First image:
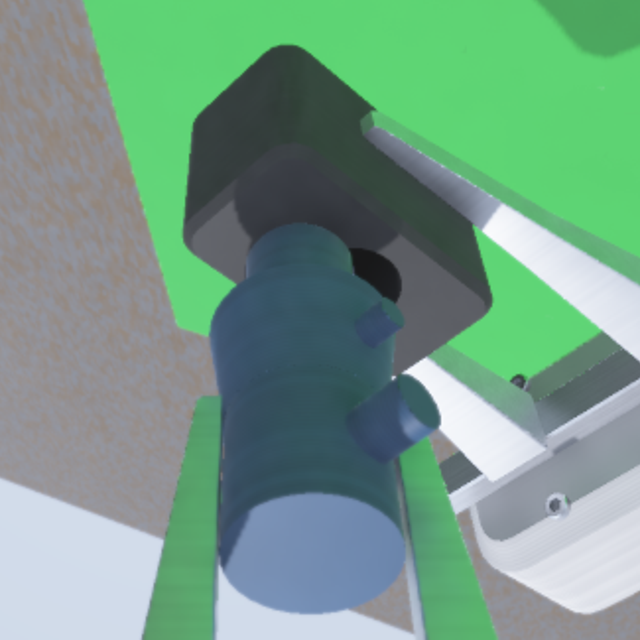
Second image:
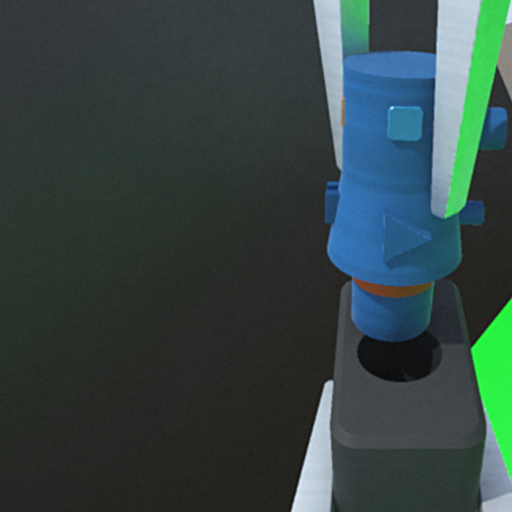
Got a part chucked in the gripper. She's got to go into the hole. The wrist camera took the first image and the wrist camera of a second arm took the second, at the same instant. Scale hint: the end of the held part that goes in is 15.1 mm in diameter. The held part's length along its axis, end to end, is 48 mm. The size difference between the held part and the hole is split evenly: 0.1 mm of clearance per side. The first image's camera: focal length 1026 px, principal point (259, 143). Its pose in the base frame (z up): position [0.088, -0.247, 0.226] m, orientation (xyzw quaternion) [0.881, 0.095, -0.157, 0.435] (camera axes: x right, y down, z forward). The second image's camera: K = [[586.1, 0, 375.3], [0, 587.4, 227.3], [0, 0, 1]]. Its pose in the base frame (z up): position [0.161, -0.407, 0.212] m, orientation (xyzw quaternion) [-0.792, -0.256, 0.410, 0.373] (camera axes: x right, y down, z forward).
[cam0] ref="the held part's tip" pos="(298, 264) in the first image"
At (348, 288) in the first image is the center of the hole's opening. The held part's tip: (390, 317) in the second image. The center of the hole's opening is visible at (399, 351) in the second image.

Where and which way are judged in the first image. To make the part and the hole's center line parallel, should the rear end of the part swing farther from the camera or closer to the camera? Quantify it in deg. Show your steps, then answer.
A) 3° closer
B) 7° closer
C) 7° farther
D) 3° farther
Leading end at (298, 264)
30 mm back along its center line: (306, 424)
If it were straight, that would be at (308, 434)
The difference has a component of 9.2 px closer to the camera
At about 5.74 px/mm, that's 9.2 / 5.74 = 1.6 mm
Its rear end leans asin(1.6 / 30) = 3° that way, so its leading end points farther from the camera
=> D
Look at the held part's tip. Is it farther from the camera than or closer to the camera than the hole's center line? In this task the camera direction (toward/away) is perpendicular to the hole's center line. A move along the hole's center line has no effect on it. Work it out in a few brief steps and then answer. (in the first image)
The first image: leading end at (298, 264), hole at (348, 288)
The second image: leading end at (390, 317), hole at (399, 351)
Let g be the gap along the axis, d the offset away from the first image's camera, and s the offset to the right in the first image
s ≈ -6.8 mm
In the first image it looks -4.0 mm out along the axis: 0.68 g + 0.74 d + 0.02 s = -4.0
In the second image it looks 6.2 mm out along the axis: 0.74 g - 0.53 d - 0.41 s = 6.2
Solving: g = 0.5 mm, d = -5.7 mm
=> Closer
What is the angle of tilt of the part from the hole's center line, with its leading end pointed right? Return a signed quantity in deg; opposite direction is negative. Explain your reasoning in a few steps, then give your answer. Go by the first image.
Leading end at (298, 264)
30 mm back along its center line: (306, 424)
If it were straight, that would be at (308, 434)
The difference has a component of 0.8 px left
At about 8.57 px/mm, that's 0.8 / 8.57 = 0.1 mm
Its rear end leans asin(0.1 / 30) = 0° that way
=> 0
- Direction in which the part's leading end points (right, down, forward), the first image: [0.00, -0.52, 0.86]
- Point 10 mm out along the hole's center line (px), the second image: (400, 306)
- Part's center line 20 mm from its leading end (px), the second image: (395, 224)
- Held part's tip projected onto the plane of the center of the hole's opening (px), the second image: (390, 319)
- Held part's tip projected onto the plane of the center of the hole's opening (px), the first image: (298, 262)
